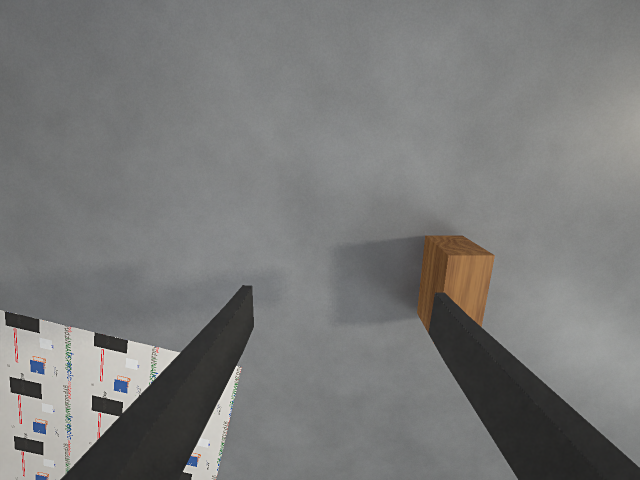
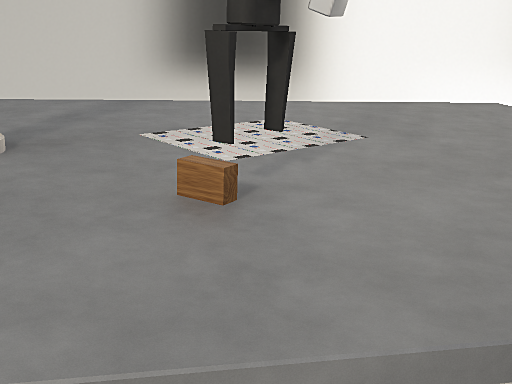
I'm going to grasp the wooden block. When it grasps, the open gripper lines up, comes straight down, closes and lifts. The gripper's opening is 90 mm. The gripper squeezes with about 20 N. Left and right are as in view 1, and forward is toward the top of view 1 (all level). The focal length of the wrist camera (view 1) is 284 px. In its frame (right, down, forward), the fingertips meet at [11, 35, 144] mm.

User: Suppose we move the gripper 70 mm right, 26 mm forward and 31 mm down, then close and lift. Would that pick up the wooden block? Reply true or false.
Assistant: true

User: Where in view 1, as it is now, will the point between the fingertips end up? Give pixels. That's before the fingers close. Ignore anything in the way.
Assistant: [462, 244]

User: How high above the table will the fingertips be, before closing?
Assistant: 24 mm

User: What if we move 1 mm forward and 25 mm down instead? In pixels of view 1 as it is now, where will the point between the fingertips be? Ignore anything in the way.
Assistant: [340, 285]
